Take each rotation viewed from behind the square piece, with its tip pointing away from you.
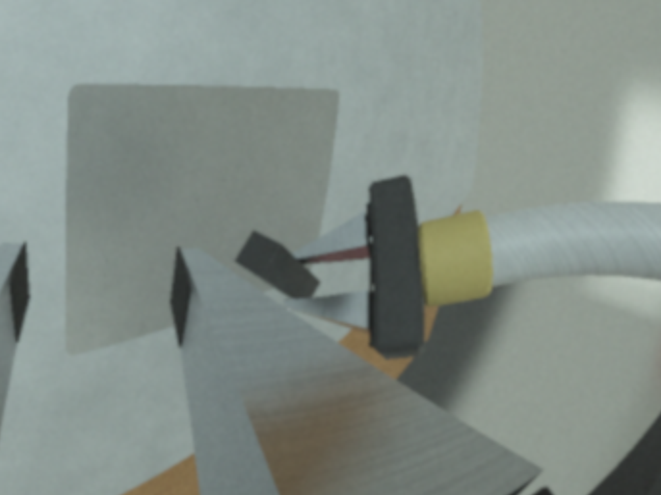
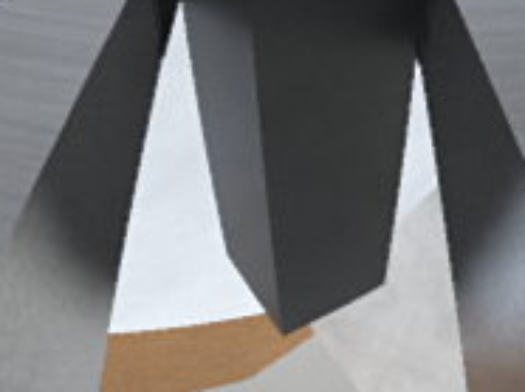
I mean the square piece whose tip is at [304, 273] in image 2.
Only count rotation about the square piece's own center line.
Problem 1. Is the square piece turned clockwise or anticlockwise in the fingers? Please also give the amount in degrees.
anticlockwise, 31.2 deg
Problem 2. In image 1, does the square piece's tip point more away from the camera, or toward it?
toward
